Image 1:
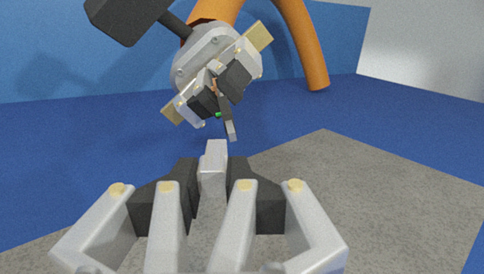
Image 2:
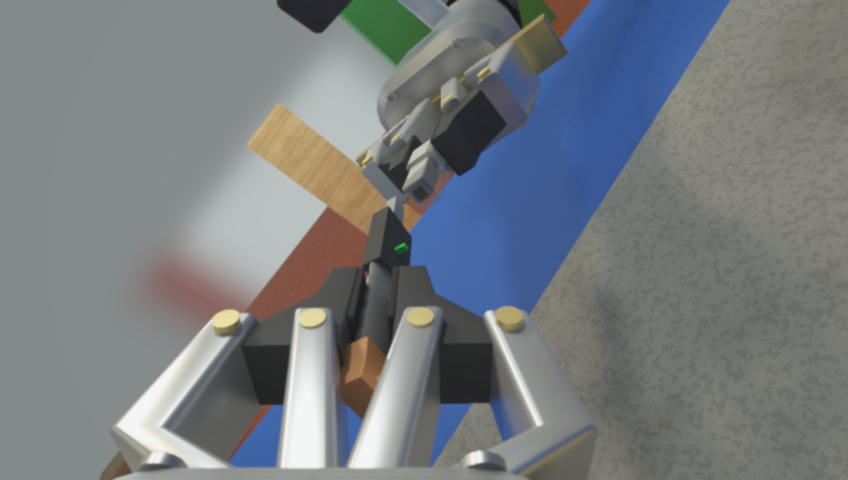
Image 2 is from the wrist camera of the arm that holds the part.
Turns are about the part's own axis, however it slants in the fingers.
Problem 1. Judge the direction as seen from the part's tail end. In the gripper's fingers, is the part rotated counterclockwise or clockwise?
counterclockwise
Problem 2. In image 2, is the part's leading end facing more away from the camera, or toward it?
away
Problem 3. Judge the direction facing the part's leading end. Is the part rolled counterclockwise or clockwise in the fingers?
clockwise
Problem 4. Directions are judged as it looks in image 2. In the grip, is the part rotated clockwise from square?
no
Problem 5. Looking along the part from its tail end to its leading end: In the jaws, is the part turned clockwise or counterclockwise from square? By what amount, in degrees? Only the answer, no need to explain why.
counterclockwise, 30°
